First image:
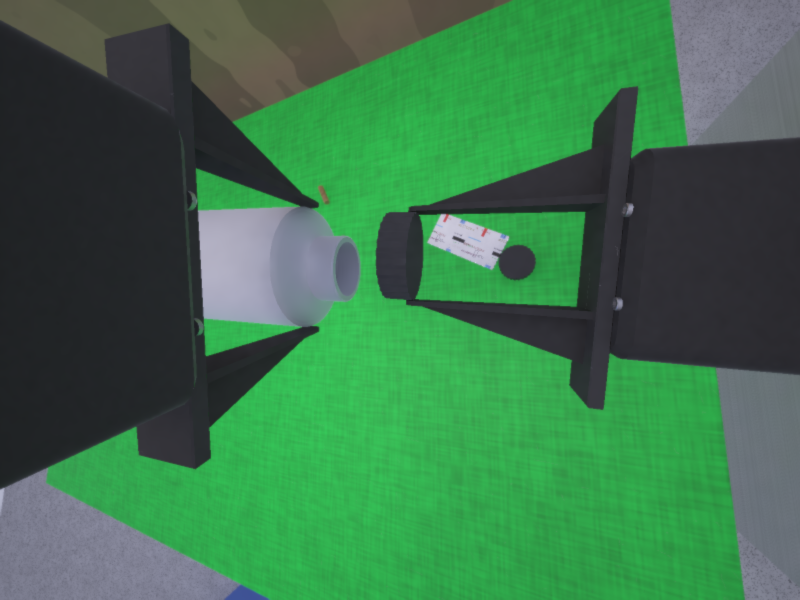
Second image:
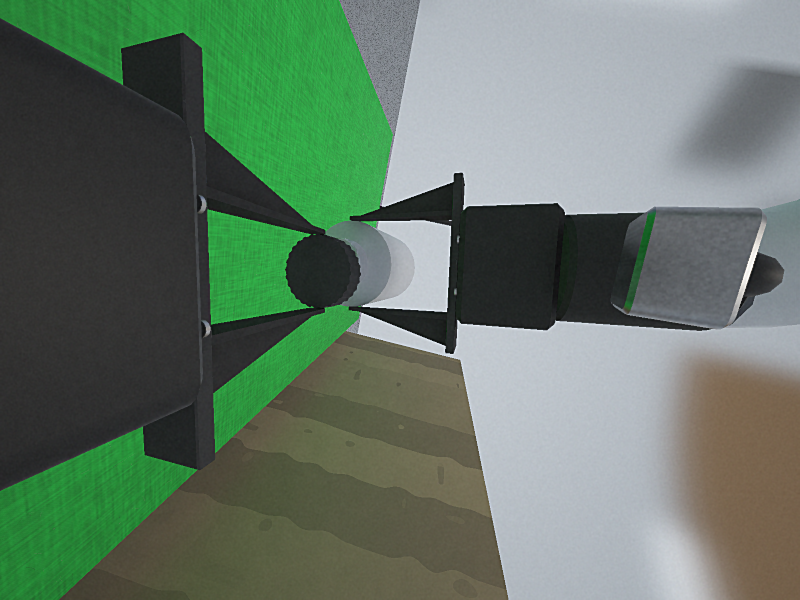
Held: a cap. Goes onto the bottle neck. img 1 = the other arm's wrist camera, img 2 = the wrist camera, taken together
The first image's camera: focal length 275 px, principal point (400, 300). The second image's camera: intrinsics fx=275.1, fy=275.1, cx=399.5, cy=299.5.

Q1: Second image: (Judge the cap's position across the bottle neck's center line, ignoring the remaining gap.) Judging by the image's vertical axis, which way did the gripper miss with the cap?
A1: Down

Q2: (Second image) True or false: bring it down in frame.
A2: False

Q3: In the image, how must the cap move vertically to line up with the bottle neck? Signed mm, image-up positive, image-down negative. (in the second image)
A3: +7 mm

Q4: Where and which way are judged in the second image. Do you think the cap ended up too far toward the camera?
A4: Yes

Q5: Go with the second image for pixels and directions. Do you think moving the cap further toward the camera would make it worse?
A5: Yes

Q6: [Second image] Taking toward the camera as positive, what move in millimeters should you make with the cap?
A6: -10 mm
